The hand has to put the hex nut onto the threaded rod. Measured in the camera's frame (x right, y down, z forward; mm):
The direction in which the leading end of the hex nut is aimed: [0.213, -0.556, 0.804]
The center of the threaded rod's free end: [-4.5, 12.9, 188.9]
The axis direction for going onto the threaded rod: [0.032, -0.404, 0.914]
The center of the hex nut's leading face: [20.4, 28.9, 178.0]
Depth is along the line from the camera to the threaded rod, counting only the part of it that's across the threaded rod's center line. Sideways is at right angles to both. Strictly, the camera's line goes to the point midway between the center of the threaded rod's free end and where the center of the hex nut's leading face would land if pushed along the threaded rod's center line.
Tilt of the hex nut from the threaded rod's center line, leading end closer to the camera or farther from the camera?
Closer
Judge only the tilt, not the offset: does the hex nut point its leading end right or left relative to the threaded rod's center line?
Right
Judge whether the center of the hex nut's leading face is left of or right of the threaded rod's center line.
Right
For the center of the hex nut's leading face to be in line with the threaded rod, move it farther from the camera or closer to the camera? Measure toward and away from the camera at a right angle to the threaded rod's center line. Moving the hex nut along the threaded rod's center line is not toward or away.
Closer
